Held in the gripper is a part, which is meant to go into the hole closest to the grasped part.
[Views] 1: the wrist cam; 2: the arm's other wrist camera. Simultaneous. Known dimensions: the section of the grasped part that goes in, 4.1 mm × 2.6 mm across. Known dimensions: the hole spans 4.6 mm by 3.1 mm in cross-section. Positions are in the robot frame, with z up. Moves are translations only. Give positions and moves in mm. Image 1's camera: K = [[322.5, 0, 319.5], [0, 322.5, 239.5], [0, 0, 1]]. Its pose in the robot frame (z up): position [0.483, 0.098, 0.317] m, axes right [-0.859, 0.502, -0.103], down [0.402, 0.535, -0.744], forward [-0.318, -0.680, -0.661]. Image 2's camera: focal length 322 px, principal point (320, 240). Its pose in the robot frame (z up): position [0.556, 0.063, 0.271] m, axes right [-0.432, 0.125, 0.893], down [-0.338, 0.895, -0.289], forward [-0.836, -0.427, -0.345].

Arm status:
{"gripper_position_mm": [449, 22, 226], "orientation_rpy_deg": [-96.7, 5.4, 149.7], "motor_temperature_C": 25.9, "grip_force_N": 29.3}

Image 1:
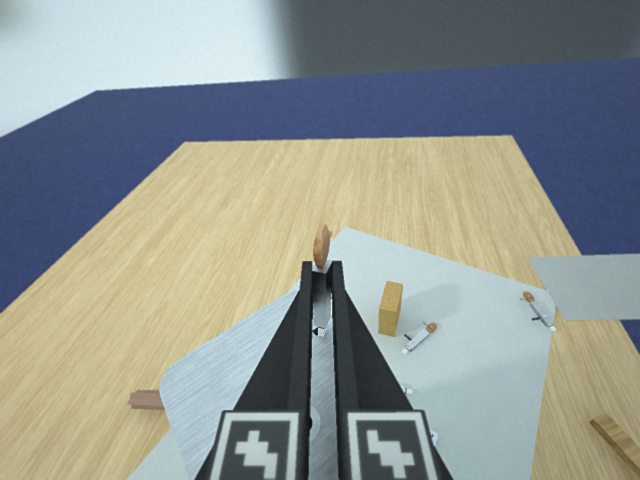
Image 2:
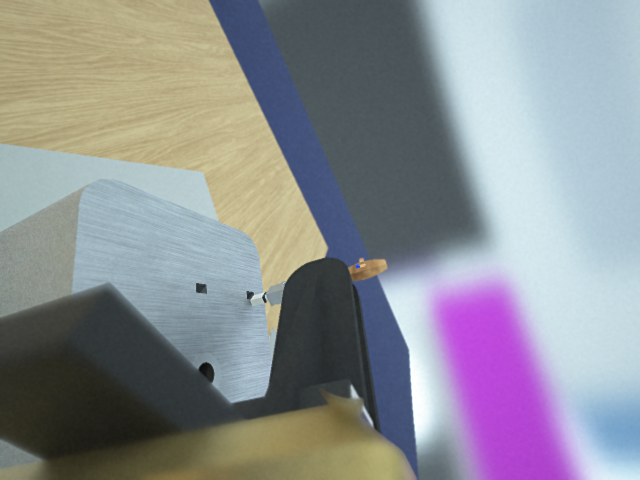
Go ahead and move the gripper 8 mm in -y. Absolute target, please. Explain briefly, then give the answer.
Now at [449, 22, 226]
Move by [0, -8, 0]
x: 449 + 0 = 449
y: 22 - 8 = 14
z: 226 + 0 = 226
So: [449, 14, 226]
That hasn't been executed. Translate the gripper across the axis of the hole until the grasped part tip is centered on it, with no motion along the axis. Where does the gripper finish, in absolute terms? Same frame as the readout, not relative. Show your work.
Now at [449, 22, 226]
Move by [1, -2, 0]
x: 449 + 1 = 450
y: 22 - 2 = 20
z: 226 + 0 = 226
So: [450, 20, 226]
